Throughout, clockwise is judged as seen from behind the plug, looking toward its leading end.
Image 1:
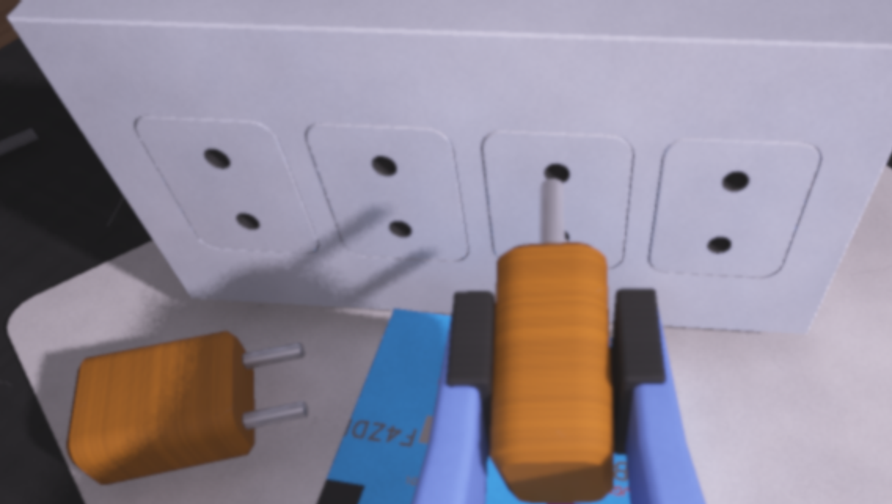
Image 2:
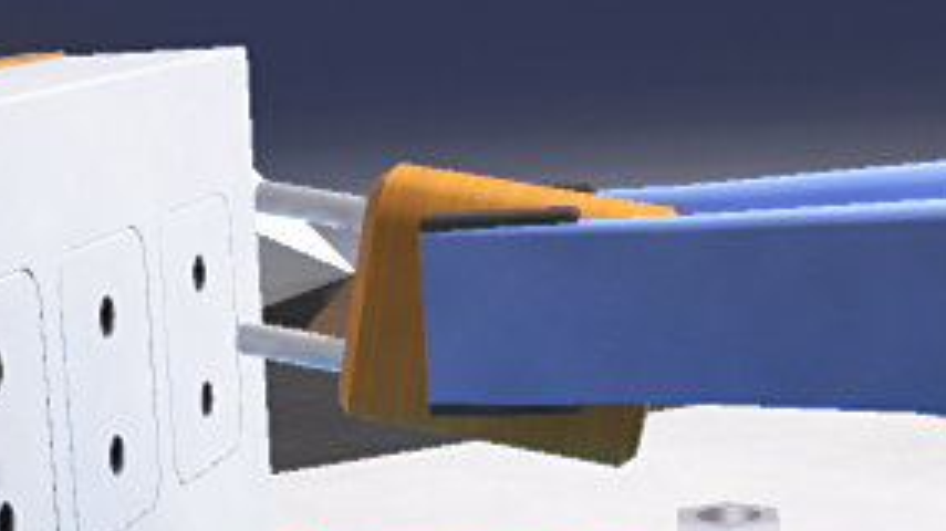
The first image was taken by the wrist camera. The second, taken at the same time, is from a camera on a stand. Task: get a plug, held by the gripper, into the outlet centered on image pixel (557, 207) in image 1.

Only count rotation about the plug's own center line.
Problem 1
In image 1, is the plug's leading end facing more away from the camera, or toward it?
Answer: away
